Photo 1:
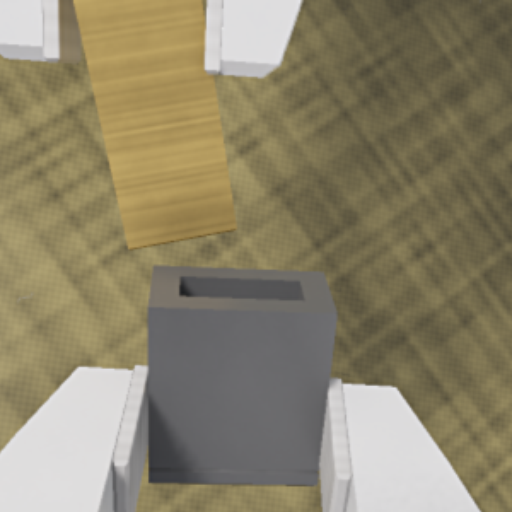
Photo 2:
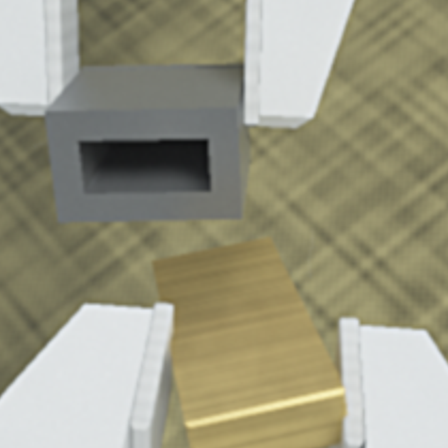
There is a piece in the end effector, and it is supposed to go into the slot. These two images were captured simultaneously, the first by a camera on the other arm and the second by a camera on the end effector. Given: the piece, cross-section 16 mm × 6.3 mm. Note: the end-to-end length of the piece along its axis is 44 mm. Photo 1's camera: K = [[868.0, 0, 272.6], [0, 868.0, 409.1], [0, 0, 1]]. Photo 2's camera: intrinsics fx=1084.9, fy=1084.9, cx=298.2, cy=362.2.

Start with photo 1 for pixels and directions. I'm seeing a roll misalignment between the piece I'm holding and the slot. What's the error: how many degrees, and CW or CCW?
7° CCW

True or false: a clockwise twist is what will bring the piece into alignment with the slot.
True

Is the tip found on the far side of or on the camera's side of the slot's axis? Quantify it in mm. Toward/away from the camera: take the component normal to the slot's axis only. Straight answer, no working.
13.3 mm to the far side

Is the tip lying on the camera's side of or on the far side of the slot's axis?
far side

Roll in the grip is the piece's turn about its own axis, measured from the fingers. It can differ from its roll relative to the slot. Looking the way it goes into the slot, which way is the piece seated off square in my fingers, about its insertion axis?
Counterclockwise

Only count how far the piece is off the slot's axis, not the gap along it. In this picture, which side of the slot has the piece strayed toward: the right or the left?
It has strayed toward the left.

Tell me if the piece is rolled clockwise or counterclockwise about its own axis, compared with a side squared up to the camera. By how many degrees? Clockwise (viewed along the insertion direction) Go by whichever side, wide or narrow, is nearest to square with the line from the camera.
2° counterclockwise

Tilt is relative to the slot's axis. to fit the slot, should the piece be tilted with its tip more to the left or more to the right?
left

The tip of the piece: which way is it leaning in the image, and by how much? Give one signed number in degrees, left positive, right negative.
-11°
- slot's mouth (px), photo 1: (241, 288)
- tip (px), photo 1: (181, 234)
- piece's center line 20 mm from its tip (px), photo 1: (155, 94)
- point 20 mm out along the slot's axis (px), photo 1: (249, 140)
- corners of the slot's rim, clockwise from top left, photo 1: (180, 276), (299, 280), (305, 300), (178, 296)
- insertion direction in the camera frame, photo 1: [-0.07, 0.86, 0.50]
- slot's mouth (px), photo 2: (145, 166)
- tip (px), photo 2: (214, 269)
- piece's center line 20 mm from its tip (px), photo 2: (236, 332)
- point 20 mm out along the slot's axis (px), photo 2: (123, 217)
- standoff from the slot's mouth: 2.7 mm
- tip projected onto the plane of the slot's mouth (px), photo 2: (216, 261)
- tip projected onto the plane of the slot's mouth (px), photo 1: (181, 251)
